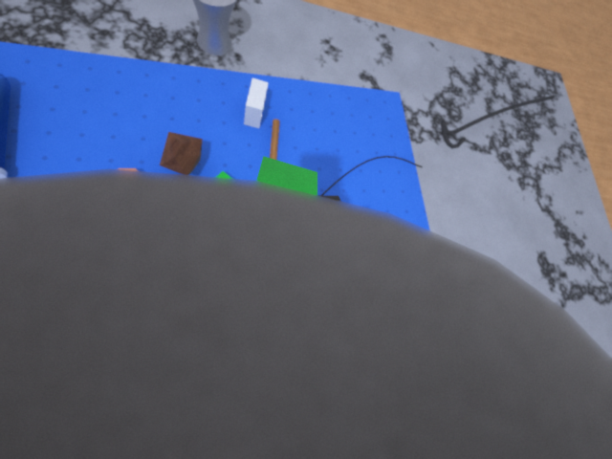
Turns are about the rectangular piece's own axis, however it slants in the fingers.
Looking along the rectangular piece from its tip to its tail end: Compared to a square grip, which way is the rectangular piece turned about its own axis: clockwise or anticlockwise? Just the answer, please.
anticlockwise
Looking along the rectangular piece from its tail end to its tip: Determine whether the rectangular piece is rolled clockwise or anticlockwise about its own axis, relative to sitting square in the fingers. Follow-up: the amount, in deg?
18° clockwise
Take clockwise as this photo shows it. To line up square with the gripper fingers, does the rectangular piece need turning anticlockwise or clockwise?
anticlockwise
